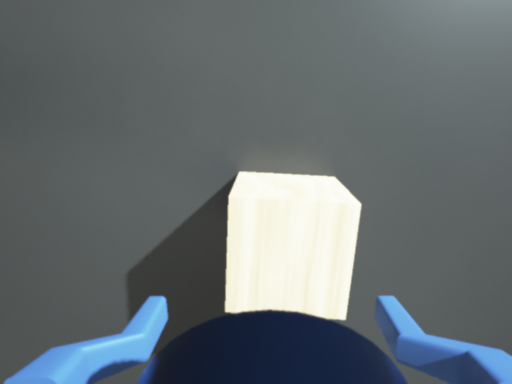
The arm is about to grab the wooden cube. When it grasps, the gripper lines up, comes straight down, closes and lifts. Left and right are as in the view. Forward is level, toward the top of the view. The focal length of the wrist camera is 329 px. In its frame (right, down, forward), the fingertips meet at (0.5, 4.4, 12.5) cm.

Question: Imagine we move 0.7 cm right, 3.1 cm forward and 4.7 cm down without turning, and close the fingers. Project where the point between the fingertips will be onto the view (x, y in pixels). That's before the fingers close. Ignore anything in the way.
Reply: (283, 197)

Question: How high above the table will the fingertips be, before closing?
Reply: 4.2 cm

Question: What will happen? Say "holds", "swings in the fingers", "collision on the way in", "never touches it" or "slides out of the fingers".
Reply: holds
